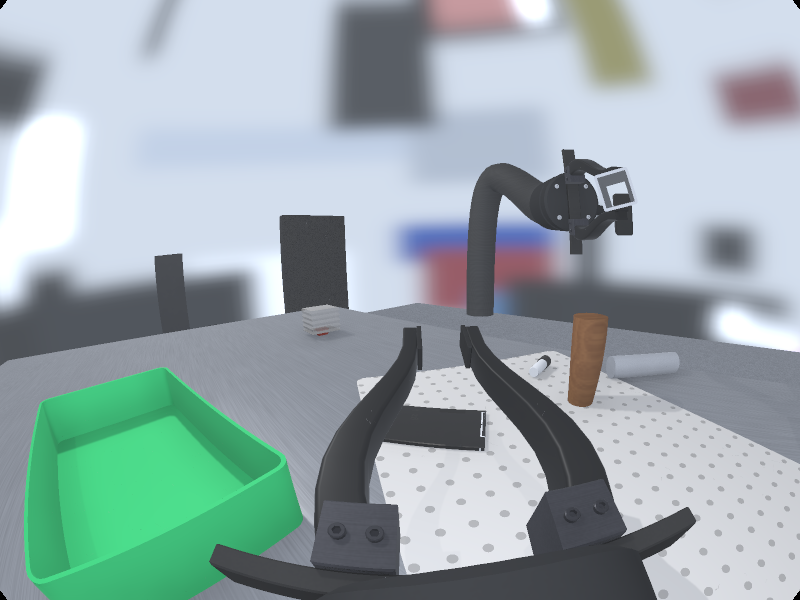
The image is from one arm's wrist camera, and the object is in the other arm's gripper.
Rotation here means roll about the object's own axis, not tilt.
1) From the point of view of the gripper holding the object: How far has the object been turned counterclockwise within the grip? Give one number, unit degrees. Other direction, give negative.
-13.3
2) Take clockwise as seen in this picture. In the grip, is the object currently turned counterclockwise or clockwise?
counterclockwise
